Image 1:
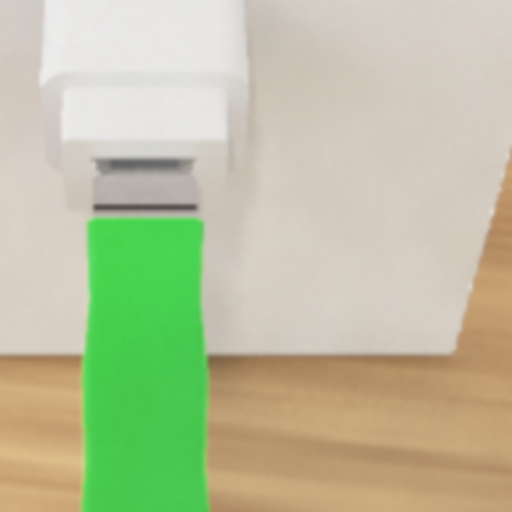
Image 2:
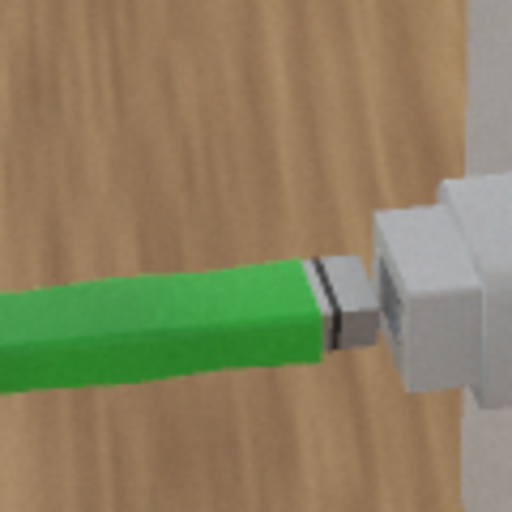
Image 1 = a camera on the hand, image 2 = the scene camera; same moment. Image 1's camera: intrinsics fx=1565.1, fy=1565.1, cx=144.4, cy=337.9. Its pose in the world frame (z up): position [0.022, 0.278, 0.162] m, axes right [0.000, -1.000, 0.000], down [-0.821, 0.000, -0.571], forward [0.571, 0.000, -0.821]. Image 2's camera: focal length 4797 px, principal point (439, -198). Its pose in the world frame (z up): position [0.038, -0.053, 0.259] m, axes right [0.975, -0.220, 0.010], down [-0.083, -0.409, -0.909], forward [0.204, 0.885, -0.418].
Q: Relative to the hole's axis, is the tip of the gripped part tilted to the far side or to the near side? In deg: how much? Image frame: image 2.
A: 0°

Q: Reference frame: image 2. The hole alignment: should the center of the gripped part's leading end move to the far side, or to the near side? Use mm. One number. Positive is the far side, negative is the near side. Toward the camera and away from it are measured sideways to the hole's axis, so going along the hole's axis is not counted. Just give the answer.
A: 0

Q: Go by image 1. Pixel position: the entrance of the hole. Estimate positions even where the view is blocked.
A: (144, 176)

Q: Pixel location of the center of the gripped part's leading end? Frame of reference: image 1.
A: (144, 191)

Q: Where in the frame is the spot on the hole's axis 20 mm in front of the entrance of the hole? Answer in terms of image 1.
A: (144, 367)

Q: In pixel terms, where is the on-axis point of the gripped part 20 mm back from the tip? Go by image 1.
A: (144, 384)

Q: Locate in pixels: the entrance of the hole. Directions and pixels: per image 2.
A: (390, 301)

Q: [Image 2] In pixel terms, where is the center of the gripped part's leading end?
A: (369, 304)

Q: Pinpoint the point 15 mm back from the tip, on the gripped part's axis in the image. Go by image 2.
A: (188, 323)

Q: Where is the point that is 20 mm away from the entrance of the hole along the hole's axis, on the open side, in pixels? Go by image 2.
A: (148, 327)

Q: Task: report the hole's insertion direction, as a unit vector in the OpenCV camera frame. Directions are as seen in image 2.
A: [0.98, -0.08, 0.20]

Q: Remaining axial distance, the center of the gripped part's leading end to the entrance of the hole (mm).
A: 2 mm

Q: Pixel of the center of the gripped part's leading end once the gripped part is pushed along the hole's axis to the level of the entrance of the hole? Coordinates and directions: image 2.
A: (390, 301)

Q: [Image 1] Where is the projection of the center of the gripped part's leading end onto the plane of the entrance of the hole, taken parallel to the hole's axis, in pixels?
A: (144, 176)
